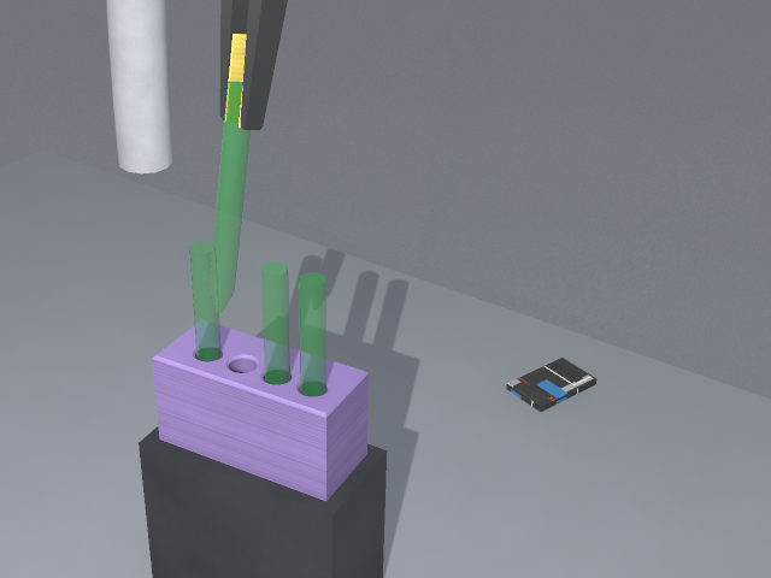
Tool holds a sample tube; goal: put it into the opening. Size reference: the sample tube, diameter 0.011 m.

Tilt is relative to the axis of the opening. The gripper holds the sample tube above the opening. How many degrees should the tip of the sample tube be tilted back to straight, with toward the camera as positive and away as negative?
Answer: -12°
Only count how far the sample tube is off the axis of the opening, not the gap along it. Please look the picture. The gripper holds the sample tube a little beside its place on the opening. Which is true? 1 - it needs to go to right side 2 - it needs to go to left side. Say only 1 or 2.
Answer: 1
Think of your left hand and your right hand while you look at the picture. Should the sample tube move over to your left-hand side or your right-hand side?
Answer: It should move over to the right-hand side.
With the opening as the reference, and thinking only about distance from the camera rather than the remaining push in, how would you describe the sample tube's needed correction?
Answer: Further from the camera
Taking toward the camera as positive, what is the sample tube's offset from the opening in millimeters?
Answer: 4.1 mm
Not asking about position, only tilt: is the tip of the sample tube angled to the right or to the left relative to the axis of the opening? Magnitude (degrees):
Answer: left, 8°
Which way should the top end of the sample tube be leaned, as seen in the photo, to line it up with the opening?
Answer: Left
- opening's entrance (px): (242,363)
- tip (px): (219,311)
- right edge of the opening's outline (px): (256,362)
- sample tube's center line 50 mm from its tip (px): (230,197)
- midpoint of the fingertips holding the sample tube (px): (240,124)
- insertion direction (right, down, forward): [-0.02, 0.87, 0.50]
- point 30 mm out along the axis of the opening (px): (240,305)
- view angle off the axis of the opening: 56°
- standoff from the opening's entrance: 30.0 mm
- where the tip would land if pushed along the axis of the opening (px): (222,370)
